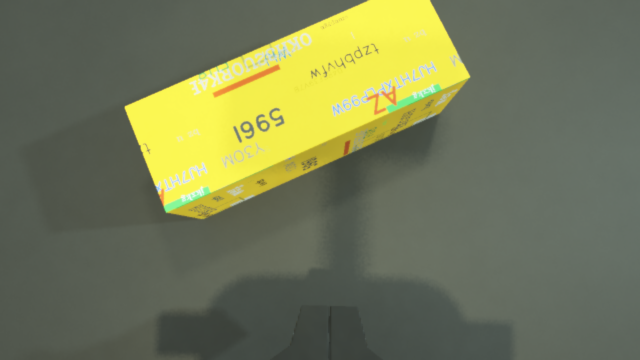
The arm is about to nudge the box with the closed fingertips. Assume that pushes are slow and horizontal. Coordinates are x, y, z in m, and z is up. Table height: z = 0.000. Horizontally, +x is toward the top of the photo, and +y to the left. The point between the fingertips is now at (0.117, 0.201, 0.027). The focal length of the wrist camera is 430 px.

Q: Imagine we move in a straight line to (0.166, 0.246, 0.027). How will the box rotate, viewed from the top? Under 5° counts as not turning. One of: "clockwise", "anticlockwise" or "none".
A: clockwise
